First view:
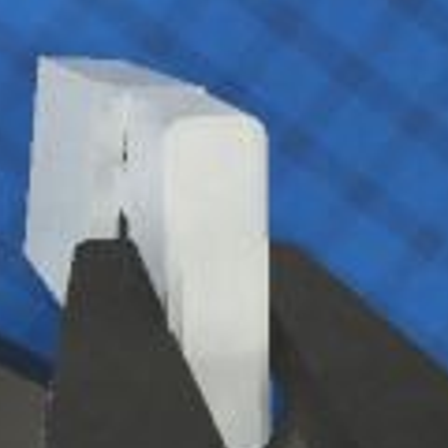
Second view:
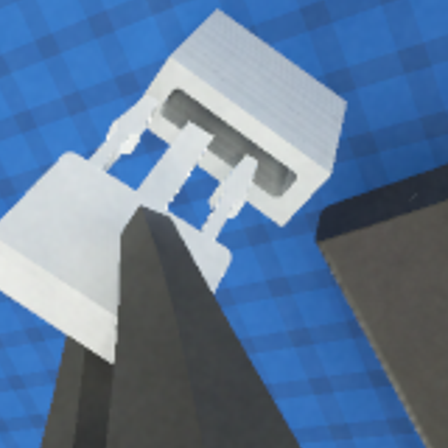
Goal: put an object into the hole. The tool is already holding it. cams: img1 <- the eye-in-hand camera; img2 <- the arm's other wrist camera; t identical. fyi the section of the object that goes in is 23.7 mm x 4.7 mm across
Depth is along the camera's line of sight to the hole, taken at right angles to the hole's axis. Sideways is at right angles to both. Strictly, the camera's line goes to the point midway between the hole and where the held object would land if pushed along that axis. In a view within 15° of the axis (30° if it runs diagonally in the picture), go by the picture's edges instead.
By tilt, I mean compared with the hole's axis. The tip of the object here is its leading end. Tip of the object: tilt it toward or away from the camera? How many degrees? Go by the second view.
Away, 9°
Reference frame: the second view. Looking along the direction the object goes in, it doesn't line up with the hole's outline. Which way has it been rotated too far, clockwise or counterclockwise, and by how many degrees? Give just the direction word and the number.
counterclockwise 6
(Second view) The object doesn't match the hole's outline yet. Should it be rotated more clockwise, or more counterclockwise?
It should be rotated more clockwise.
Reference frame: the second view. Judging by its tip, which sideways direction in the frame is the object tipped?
Right
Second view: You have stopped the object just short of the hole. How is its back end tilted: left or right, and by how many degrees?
Left, 2°
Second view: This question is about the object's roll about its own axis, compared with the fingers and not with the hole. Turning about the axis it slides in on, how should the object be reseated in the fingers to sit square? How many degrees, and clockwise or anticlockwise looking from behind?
4 degrees clockwise
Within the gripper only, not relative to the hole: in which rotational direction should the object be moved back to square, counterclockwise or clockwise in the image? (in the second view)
Clockwise
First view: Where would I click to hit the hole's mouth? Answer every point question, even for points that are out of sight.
(142, 213)
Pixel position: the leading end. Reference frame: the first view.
(133, 178)
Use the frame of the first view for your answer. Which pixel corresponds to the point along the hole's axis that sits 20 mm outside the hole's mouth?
(204, 261)
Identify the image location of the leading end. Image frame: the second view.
(196, 137)
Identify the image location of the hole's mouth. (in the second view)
(227, 143)
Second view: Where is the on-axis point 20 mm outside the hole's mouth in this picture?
(198, 196)
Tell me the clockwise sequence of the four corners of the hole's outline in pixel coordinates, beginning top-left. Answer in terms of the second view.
(175, 85), (300, 176), (277, 201), (156, 112)
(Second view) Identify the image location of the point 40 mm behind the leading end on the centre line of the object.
(87, 290)
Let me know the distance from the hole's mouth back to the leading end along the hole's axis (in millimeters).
1.0 mm
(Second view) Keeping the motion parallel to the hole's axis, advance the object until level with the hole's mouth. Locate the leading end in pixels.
(198, 135)
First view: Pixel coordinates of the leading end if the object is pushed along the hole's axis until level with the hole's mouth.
(130, 176)
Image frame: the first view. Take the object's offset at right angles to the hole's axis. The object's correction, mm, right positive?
1.7 mm
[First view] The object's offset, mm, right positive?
-1.7 mm
